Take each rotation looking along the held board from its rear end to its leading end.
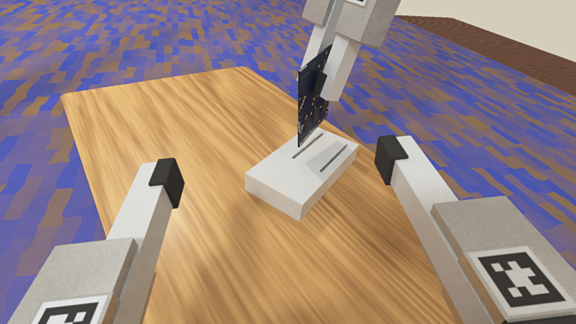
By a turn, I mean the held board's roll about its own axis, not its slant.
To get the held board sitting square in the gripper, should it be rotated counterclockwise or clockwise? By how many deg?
Clockwise, 26°
